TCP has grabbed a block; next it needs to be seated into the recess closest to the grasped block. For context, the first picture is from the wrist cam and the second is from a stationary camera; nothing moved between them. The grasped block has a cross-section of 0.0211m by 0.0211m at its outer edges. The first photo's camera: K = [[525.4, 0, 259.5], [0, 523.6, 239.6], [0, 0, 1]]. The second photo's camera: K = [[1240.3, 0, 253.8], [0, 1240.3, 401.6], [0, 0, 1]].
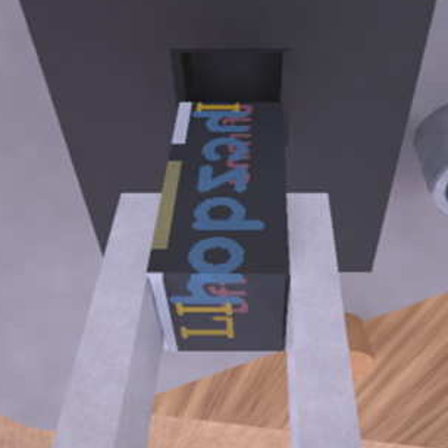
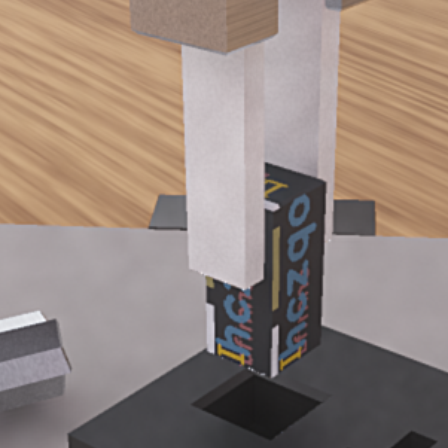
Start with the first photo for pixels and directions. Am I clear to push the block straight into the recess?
Yes. It's lined up and straight, so guide it straight in.
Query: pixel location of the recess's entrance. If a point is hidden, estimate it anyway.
(233, 102)
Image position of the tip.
(233, 142)
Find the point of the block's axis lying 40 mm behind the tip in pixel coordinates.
(223, 284)
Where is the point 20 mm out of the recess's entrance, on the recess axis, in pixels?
(229, 152)
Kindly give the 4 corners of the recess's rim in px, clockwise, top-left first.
(179, 57), (283, 57), (280, 142), (189, 142)
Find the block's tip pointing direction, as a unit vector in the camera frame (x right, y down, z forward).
[0.01, -0.73, 0.68]
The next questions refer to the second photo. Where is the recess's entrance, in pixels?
(261, 400)
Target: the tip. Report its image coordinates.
(264, 349)
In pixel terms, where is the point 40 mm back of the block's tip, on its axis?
(265, 209)
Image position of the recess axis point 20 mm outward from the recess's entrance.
(261, 335)
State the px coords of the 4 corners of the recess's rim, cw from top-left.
(200, 403), (254, 368), (322, 396), (269, 434)
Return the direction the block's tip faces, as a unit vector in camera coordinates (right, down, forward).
[0.00, 0.83, 0.55]
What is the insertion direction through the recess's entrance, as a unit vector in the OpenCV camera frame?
[0.00, 0.84, 0.55]
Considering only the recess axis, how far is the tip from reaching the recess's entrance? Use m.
0.016 m
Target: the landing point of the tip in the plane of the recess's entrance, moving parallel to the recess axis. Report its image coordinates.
(264, 399)
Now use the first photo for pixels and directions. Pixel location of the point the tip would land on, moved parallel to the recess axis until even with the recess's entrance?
(235, 104)
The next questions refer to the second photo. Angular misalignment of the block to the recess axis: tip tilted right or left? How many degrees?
0°
